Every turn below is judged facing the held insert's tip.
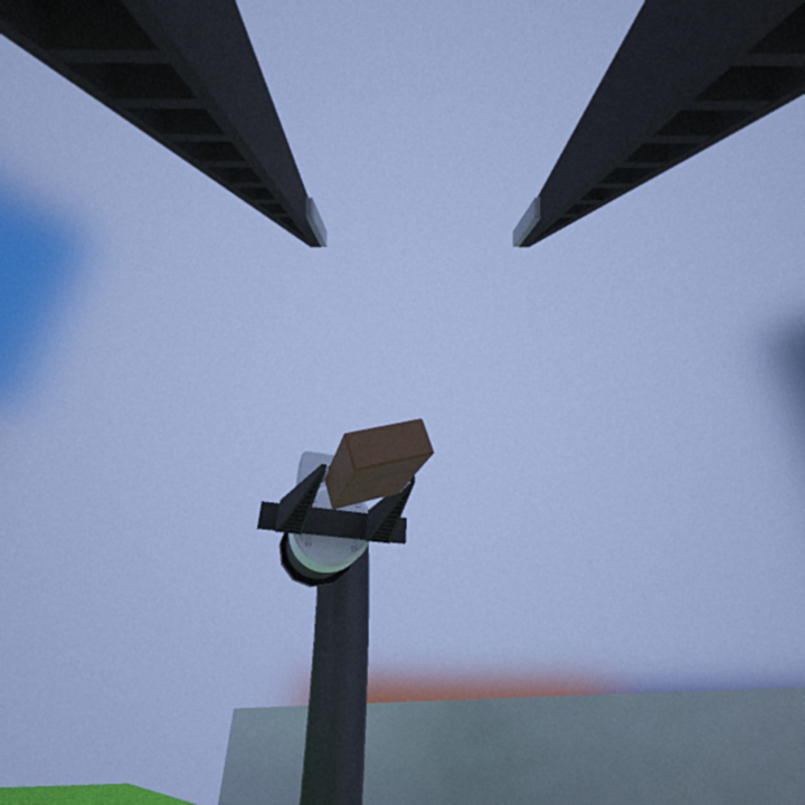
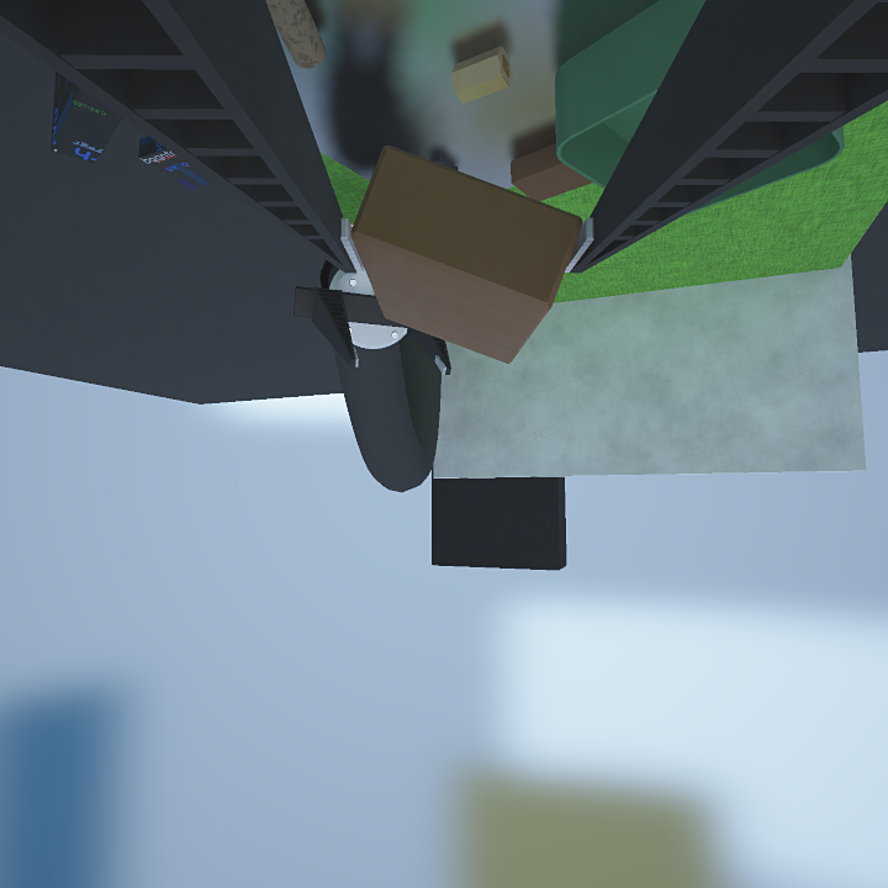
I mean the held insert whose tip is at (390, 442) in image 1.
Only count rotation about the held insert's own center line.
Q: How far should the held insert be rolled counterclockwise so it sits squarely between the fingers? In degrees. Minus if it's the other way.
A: -21
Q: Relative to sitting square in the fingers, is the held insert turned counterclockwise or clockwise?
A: counterclockwise
